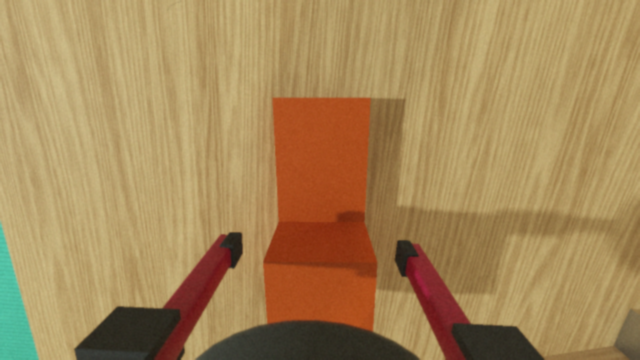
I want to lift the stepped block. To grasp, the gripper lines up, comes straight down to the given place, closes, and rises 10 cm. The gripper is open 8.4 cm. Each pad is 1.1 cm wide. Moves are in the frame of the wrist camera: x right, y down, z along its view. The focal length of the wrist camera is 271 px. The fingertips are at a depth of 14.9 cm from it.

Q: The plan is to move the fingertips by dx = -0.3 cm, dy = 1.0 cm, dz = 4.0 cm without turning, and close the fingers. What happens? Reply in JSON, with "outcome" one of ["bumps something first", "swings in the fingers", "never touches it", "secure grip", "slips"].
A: {"outcome": "secure grip"}
